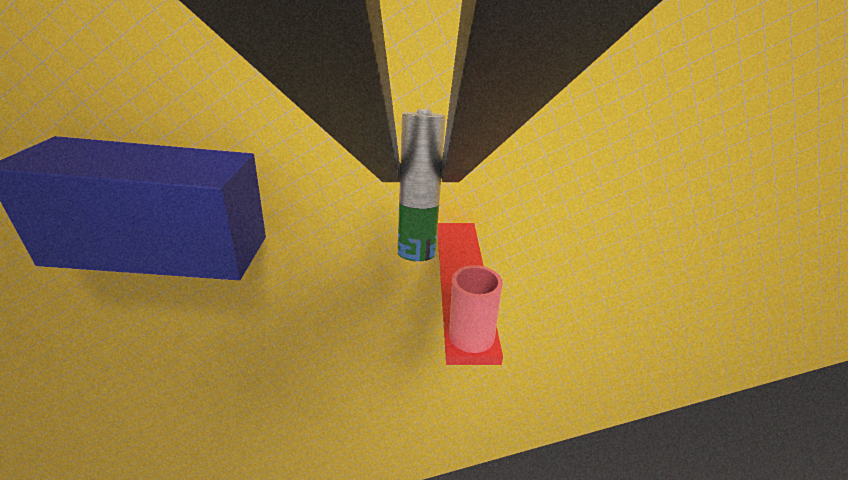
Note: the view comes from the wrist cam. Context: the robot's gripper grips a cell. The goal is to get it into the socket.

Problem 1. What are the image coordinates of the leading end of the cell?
(416, 254)

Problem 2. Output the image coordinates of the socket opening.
(477, 280)

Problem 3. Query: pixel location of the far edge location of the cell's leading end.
(418, 246)

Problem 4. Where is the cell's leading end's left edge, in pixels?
(397, 252)

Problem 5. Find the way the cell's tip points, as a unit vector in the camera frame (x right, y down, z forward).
[-0.05, 0.93, 0.37]

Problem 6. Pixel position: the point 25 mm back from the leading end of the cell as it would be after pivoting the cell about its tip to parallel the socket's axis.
(416, 193)

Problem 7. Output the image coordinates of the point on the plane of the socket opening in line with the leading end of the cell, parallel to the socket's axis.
(416, 265)

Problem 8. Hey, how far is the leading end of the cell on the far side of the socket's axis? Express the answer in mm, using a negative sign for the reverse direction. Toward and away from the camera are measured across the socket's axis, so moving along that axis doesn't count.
+7

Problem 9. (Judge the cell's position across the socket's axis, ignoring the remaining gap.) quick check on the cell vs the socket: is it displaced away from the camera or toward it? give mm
away from the camera, 7 mm

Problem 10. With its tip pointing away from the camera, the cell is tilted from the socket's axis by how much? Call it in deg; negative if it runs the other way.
-12

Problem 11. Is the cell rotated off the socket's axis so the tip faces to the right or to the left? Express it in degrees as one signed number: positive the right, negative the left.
-2
